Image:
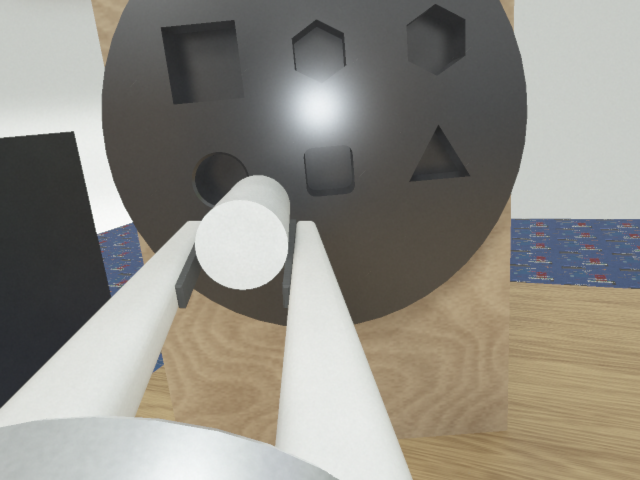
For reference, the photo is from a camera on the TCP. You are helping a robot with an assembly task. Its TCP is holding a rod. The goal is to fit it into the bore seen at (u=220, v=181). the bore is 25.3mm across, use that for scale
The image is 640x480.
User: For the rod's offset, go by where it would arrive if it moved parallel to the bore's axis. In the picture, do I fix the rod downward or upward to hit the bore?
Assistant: Fix it upward in the picture.

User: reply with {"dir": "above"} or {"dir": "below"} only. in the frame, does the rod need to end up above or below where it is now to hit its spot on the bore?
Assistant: {"dir": "above"}

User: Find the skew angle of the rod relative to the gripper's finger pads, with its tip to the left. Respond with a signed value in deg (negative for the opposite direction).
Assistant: 3.0

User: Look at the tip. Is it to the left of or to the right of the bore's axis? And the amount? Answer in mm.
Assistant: Right, 23.3 mm

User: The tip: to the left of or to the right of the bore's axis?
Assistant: Right

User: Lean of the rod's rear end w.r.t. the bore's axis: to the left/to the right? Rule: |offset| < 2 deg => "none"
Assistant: Right

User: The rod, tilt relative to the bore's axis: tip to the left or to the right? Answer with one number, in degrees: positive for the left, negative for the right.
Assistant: 2.9

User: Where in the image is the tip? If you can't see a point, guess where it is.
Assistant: (258, 206)

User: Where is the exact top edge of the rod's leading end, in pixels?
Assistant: (257, 175)

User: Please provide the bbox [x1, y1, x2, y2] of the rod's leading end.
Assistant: [227, 175, 289, 237]

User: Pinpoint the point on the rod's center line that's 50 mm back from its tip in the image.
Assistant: (246, 235)

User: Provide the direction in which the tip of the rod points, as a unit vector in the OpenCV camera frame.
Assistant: [-0.05, -0.24, 0.97]
